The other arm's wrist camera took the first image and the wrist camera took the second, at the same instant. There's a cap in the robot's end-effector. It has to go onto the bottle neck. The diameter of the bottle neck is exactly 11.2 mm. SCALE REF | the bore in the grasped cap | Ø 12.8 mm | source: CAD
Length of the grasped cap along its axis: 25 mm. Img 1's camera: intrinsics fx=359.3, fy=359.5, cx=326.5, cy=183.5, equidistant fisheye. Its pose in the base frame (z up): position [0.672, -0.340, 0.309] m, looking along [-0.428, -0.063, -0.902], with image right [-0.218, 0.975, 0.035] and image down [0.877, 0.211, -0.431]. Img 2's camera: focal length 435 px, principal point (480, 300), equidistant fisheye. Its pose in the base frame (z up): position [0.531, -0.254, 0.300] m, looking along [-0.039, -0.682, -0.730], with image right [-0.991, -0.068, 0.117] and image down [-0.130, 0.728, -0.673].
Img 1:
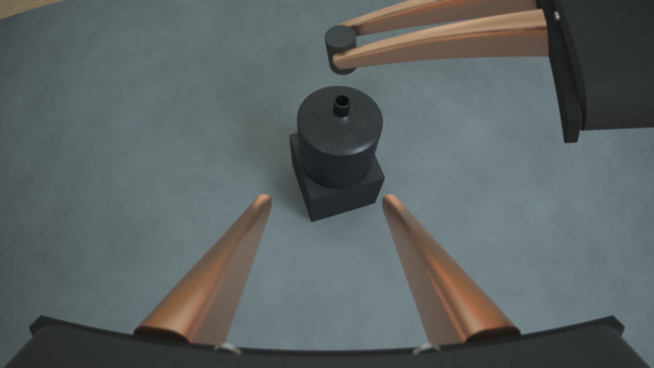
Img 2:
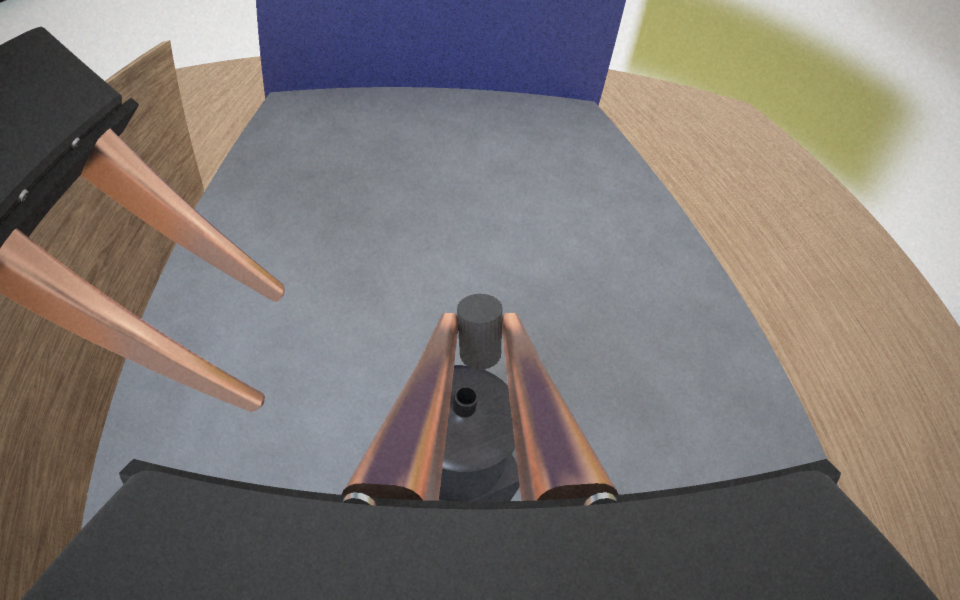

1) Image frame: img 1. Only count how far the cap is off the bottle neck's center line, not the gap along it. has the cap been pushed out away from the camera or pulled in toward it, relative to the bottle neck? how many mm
pushed out away from the camera, 2.9 mm
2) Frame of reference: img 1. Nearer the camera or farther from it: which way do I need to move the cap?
Nearer the camera.
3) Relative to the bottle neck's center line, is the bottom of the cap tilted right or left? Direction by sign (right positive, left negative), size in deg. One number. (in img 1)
+8
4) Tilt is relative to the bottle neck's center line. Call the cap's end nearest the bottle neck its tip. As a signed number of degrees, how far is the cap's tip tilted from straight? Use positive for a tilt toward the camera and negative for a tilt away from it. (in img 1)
-7°
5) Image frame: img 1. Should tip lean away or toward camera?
toward
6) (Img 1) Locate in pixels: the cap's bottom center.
(343, 64)
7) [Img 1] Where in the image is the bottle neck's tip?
(342, 100)
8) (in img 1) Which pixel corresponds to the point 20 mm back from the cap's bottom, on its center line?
(340, 41)
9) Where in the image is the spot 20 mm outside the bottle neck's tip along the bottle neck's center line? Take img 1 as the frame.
(344, 80)
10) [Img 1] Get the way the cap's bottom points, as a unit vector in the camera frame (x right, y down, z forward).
[0.12, 0.33, 0.94]
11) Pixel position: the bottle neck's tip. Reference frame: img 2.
(466, 395)
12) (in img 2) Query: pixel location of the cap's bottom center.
(480, 354)
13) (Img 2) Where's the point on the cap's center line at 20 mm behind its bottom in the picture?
(479, 317)
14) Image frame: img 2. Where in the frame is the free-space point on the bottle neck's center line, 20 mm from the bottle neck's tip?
(470, 372)
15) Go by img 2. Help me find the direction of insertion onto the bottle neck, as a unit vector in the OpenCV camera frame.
[-0.12, 0.67, 0.73]
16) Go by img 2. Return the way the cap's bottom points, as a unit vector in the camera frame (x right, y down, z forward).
[0.01, 0.77, 0.64]
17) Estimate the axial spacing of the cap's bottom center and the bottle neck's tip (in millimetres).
31.3 mm
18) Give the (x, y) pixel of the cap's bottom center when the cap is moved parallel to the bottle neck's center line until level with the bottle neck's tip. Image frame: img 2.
(472, 393)
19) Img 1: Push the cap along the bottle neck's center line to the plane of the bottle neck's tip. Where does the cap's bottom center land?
(340, 97)
